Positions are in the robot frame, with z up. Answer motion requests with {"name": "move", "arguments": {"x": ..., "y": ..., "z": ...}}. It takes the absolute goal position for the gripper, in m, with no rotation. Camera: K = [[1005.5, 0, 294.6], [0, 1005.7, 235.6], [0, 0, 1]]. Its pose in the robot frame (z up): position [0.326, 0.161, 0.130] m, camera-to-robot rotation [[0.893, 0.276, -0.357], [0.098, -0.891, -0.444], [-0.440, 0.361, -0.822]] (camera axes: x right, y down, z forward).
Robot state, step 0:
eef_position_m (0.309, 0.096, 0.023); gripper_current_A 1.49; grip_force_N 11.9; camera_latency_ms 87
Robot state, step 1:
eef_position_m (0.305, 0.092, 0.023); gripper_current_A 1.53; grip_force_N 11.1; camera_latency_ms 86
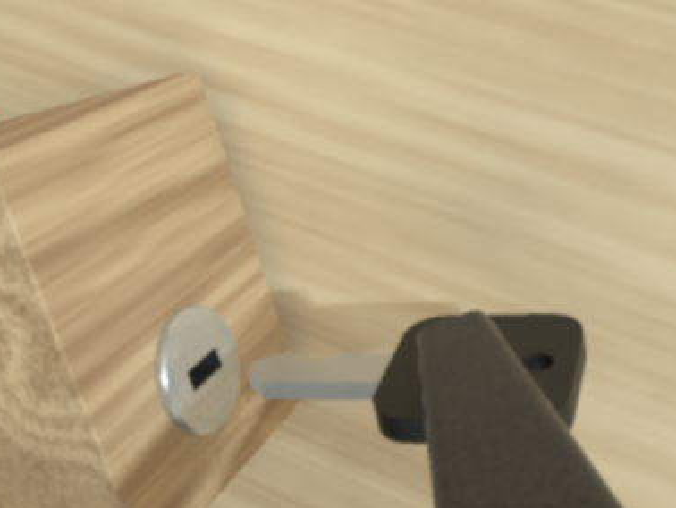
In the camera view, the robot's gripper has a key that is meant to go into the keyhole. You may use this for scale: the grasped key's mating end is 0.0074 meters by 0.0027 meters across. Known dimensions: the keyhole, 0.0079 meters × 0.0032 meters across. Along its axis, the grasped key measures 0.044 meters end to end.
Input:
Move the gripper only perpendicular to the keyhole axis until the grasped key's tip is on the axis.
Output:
{"name": "move", "arguments": {"x": 0.304, "y": 0.093, "z": 0.023}}
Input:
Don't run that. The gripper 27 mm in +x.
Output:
{"name": "move", "arguments": {"x": 0.332, "y": 0.092, "z": 0.023}}
